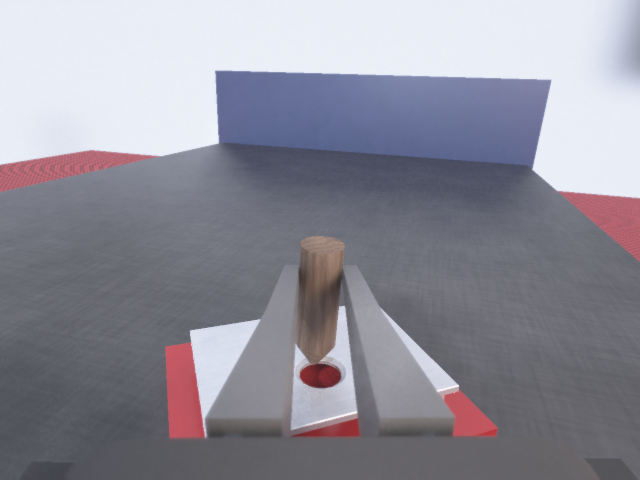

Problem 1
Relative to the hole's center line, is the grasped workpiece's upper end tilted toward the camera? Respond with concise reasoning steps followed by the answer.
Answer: If it were straight, the grasped workpiece would be seen about 53° from end-on
It's seen about 51° from end-on
Its upper end leans 53 - 51 = 2° toward the camera, so its tip points away from the camera
So: yes
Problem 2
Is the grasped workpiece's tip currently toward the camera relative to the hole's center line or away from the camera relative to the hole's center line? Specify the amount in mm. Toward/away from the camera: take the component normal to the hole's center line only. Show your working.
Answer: Tip at (314, 361), hole at (320, 371)
Gap along the axis ≈ 1.3 mm
Pushed straight in, it lands at (313, 363)
Its miss has a component of 7.3 px away from the camera
Scale that way ≈ 1.39 px/mm
Offset = 7.3 / 1.39 = 5.3 mm
So: away, 5.3 mm
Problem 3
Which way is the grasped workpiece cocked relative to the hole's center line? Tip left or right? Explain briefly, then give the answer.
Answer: Tip at (314, 361)
50 mm back along its center line: (321, 263)
If it were straight, that would be at (317, 261)
The difference has a component of 3.9 px right
At about 2.4 px/mm, that's 3.9 / 2.4 = 1.6 mm
Its upper end leans asin(1.6 / 50) = 2° that way, so its tip points left
So: left
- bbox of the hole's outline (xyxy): [299, 357, 341, 385]
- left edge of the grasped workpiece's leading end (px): (308, 360)
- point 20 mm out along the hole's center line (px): (322, 332)
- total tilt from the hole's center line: 3 degrees
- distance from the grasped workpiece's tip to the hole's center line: 6.1 mm
